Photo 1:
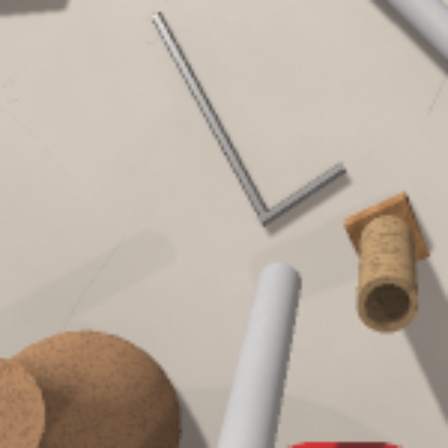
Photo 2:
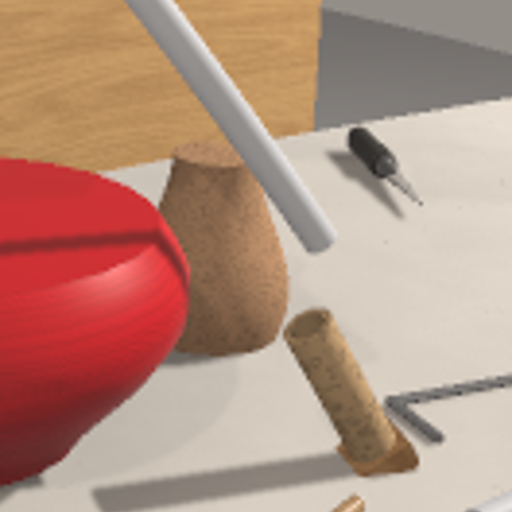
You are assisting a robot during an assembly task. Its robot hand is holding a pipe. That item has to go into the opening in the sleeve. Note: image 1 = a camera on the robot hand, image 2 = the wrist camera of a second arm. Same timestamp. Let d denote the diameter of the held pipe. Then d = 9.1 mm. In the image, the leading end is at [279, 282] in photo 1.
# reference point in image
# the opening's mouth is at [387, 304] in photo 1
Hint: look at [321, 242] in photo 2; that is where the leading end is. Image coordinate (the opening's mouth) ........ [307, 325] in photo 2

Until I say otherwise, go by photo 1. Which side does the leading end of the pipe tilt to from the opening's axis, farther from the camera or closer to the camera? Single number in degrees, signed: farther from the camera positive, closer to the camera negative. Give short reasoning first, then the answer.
If it were straight, the pipe would be seen about 21° from end-on
It's seen about 27° from end-on
Its back end leans 27 - 21 = 6° farther from the camera, so its leading end points closer to the camera
=> -6
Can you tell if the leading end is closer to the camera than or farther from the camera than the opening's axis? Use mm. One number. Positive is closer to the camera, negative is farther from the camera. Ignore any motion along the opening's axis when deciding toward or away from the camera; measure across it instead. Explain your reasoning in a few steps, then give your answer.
Photo 1: leading end at [279, 282], opening at [387, 304]
Photo 2: leading end at [321, 242], opening at [307, 325]
Let g be the gap along the axis, d the offset away from photo 1's camera, and s the offset to the right in photo 1
s ≈ -22.8 mm
In photo 1 it looks -5.3 mm out along the axis: 0.37 g + 0.92 d + 0.13 s = -5.3
In photo 2 it looks 16.3 mm out along the axis: 0.84 g + 0.2 d - 0.5 s = 16.3
Solving: g = 7.1 mm, d = -5.4 mm
=> 5.4
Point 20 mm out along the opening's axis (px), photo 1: [387, 343]
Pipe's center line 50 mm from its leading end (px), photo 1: [252, 416]
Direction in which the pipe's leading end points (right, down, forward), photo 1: [0.16, -0.58, 0.80]
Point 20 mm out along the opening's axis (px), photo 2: [271, 262]
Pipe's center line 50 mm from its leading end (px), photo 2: [213, 87]
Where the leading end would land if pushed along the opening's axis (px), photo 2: [333, 264]
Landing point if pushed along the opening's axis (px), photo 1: [282, 270]
